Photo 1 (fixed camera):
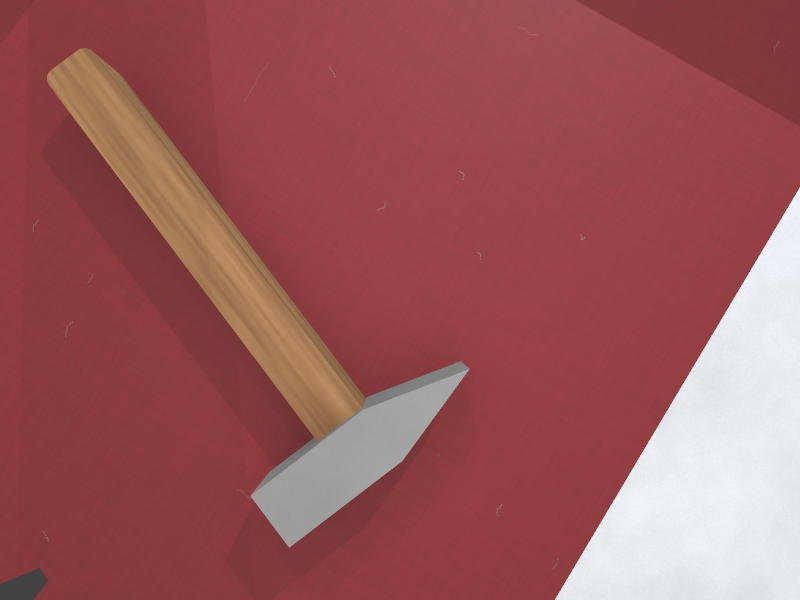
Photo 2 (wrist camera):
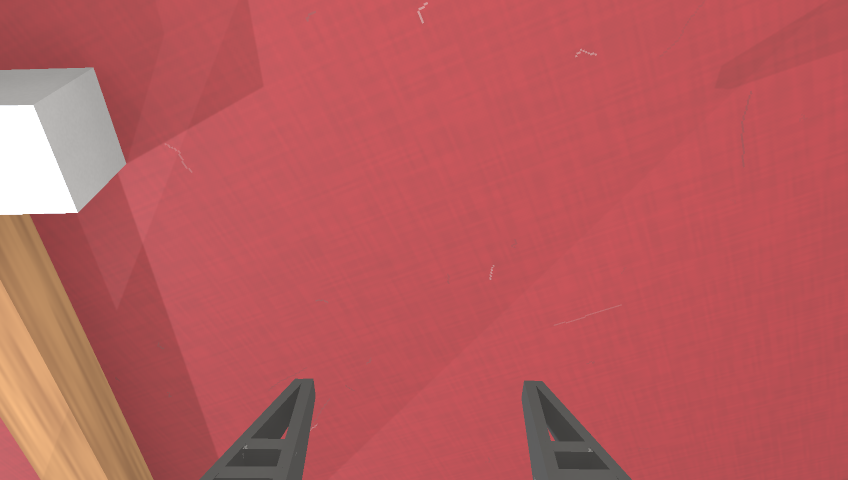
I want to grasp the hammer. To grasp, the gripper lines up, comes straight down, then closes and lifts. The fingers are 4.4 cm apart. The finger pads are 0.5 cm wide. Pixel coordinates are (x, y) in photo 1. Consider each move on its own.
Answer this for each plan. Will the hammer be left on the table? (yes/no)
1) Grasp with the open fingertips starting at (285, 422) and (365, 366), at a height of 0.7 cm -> no
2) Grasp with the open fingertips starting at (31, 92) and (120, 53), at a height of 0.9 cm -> yes
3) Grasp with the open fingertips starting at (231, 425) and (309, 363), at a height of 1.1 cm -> yes
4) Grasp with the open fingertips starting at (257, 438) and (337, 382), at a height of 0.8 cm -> yes
